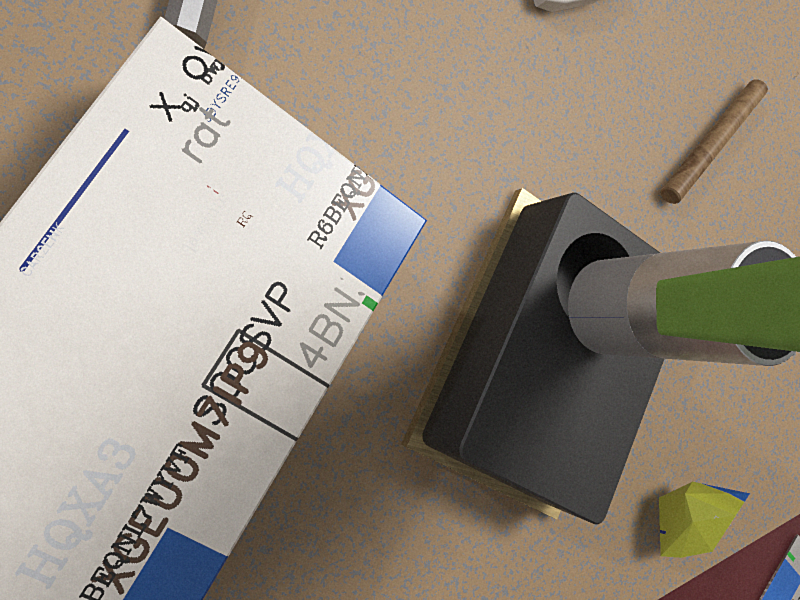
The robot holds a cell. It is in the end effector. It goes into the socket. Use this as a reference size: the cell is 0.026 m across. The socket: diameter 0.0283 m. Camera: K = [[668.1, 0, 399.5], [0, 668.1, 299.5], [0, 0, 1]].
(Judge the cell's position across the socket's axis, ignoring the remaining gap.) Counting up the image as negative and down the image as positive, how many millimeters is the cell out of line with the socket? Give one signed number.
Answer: +7 mm
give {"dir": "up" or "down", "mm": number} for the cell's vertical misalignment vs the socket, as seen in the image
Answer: {"dir": "down", "mm": 7}
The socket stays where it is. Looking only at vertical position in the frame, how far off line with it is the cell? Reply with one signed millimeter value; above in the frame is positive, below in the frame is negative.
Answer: -7 mm
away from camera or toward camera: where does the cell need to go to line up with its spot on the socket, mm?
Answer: away from camera, 2 mm
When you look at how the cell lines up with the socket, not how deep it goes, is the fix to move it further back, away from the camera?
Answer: Yes
